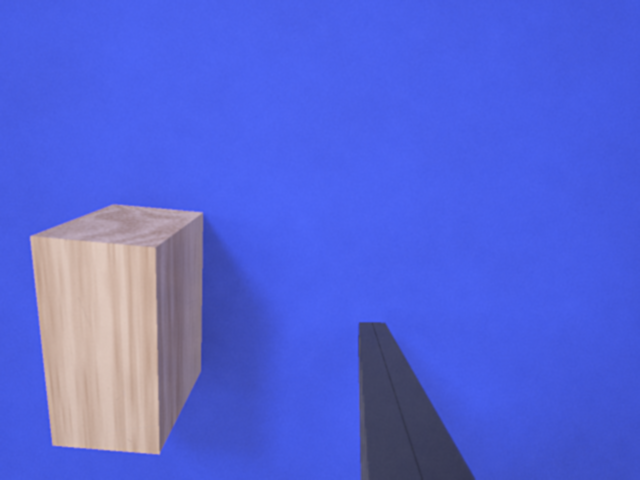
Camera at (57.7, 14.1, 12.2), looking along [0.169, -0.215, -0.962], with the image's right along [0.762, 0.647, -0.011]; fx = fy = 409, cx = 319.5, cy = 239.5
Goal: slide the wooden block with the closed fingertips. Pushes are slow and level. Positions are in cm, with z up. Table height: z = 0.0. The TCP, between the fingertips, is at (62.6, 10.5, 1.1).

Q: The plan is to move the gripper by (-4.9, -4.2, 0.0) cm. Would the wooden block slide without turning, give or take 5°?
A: No

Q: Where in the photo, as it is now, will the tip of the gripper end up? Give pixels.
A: (155, 328)

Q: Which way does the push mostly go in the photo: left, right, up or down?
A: left

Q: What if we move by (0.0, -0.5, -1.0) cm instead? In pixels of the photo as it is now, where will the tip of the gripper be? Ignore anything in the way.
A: (357, 323)

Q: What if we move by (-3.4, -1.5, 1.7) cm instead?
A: (239, 321)
